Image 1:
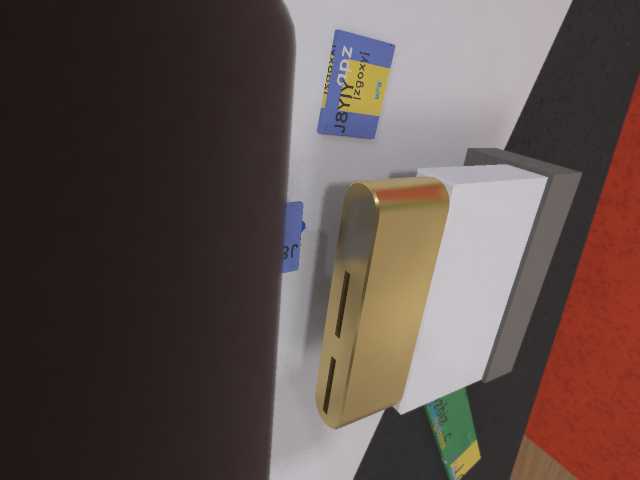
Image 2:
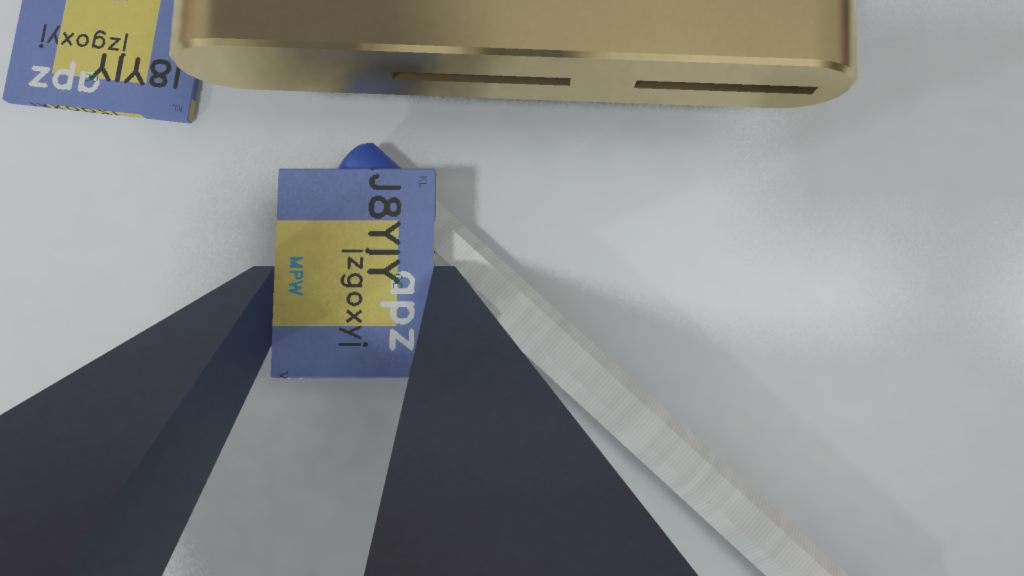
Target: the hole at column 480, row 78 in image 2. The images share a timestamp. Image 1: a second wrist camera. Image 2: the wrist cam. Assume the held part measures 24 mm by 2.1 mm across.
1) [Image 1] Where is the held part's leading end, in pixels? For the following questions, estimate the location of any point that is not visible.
[299, 236]
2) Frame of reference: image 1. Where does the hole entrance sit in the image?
[342, 305]
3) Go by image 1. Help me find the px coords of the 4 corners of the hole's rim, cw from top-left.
[345, 270], [350, 274], [339, 339], [334, 334]
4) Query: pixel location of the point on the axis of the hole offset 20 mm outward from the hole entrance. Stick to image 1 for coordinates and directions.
[289, 318]
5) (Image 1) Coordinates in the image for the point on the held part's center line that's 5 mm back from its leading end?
[286, 238]
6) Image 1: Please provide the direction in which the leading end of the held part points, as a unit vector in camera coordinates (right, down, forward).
[0.84, -0.15, 0.52]
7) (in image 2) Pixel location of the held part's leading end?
[357, 170]
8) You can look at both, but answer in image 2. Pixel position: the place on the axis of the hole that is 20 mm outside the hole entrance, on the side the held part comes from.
[474, 220]
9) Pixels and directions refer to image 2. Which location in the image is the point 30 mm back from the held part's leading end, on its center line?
[353, 364]
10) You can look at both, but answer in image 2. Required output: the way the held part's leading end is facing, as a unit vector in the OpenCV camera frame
[0.00, -0.99, 0.14]
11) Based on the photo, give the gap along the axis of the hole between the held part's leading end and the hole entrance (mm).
9.1 mm
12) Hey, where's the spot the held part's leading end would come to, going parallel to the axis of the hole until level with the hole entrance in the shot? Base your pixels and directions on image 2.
[361, 113]
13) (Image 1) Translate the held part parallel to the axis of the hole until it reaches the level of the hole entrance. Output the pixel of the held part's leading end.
[322, 233]
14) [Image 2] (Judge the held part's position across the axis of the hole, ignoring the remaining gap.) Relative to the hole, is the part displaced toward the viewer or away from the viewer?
Away from the viewer
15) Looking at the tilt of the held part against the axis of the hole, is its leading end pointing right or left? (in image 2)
Left
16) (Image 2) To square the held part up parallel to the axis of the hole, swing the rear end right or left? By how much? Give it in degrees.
Left, 2.1 degrees
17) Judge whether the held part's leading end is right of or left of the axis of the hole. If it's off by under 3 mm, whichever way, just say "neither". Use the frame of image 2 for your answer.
Left
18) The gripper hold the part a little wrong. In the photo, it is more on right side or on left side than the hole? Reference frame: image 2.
Left side
